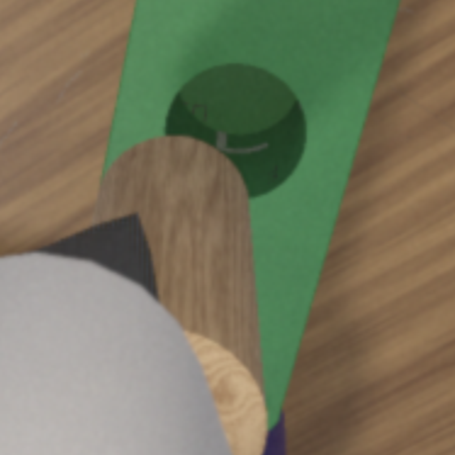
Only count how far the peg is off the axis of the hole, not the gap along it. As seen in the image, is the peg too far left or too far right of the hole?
Too far left
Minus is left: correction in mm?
8 mm
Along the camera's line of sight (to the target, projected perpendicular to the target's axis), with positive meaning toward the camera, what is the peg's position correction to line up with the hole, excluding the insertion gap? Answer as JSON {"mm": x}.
{"mm": 4}
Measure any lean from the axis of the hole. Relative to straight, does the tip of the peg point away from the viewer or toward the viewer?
away
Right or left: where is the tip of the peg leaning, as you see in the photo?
left
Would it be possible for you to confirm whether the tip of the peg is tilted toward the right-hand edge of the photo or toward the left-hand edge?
It is tilted toward the left-hand edge.
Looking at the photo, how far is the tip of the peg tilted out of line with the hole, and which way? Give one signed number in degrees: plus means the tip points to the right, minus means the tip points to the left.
-2°
